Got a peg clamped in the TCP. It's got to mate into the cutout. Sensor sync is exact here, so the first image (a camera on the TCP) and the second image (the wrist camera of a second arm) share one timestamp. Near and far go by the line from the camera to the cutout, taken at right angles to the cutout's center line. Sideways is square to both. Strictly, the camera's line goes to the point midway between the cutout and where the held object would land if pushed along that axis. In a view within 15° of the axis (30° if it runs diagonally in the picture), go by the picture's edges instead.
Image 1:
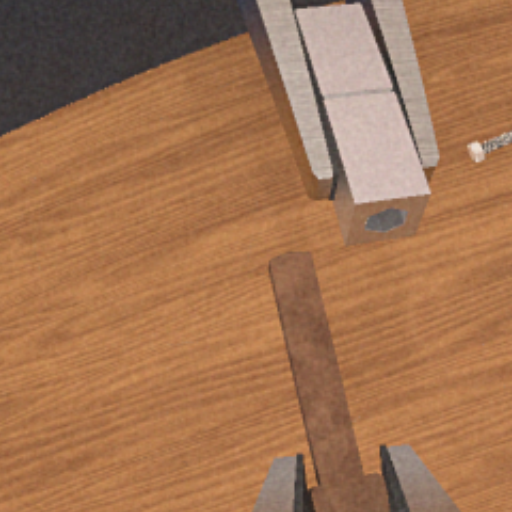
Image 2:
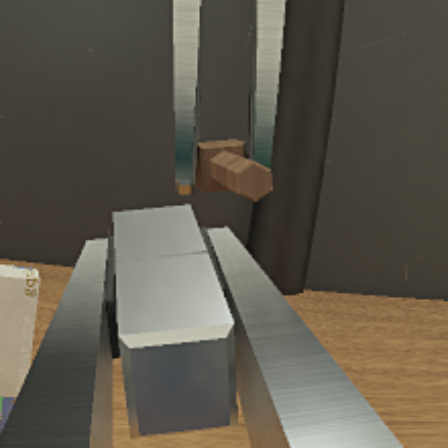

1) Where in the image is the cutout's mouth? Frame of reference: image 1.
(386, 220)
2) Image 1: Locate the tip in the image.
(288, 258)
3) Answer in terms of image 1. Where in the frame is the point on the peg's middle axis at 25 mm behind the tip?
(315, 371)
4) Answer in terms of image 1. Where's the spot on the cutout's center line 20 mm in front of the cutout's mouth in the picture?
(409, 295)
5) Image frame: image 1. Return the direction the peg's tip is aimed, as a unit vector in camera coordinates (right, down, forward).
[-0.23, -0.97, 0.09]
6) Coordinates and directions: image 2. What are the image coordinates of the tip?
(254, 181)
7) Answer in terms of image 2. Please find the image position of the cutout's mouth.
(155, 247)
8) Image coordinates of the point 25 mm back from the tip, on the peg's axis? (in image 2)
(237, 173)
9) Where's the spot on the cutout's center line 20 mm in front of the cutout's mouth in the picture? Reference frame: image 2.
(150, 221)
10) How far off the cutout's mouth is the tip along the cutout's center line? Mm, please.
11.2 mm
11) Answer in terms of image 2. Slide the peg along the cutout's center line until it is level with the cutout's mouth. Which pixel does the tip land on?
(263, 194)
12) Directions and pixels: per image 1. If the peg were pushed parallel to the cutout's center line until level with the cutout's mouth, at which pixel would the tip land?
(277, 214)
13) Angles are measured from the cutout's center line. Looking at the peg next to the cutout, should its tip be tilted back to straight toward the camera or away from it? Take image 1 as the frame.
Its tip should be tilted back away from the camera.
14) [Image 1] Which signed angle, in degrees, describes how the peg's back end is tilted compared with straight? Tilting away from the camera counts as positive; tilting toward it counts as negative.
+10°
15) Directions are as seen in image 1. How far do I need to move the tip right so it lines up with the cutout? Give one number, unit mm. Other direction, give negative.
23.3
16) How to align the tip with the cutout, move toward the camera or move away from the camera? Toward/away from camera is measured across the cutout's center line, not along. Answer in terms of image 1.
Away
